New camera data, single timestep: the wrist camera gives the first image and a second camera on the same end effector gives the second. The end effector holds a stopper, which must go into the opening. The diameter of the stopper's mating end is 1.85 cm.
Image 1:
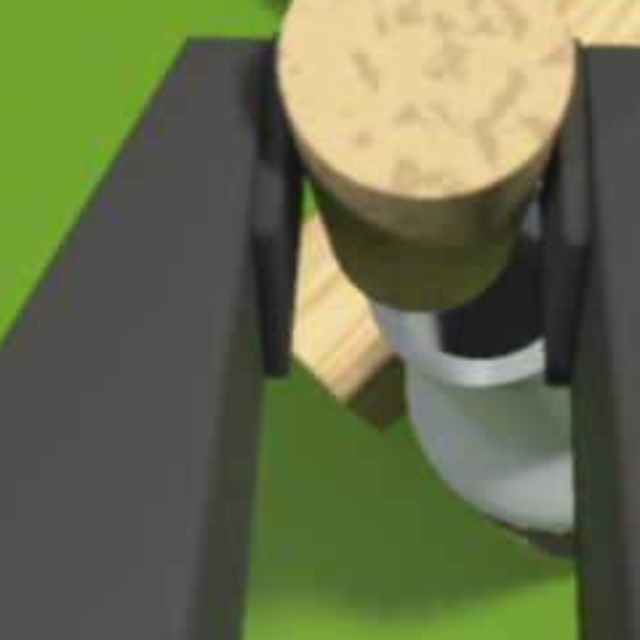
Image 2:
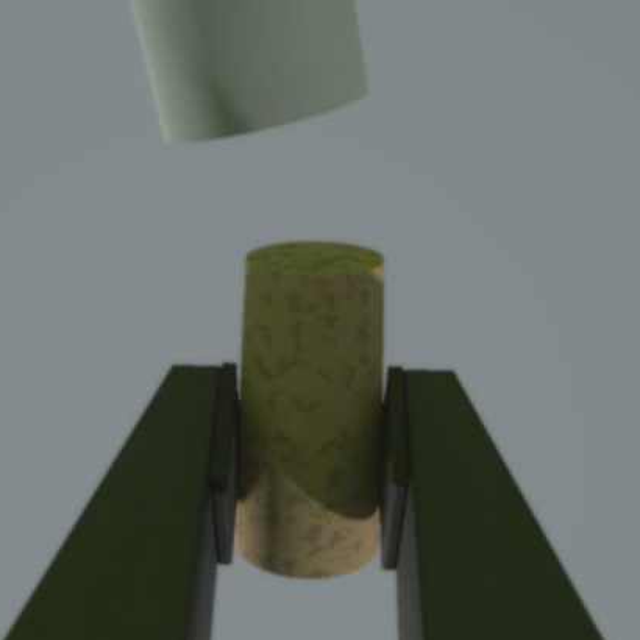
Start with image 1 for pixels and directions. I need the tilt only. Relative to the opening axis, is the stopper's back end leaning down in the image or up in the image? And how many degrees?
down, 1.3°
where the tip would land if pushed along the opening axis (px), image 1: (457, 272)
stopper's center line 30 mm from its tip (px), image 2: (308, 479)
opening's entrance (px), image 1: (481, 265)
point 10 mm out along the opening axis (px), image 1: (463, 236)
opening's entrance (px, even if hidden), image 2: (265, 114)
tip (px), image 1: (420, 221)
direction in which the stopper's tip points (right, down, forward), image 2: [-0.01, -0.90, -0.44]
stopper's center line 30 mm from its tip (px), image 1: (424, 105)
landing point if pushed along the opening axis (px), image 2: (286, 110)
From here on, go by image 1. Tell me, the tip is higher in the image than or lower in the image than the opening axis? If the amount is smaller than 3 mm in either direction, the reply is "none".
none
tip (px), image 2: (314, 257)
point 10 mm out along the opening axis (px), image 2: (283, 201)
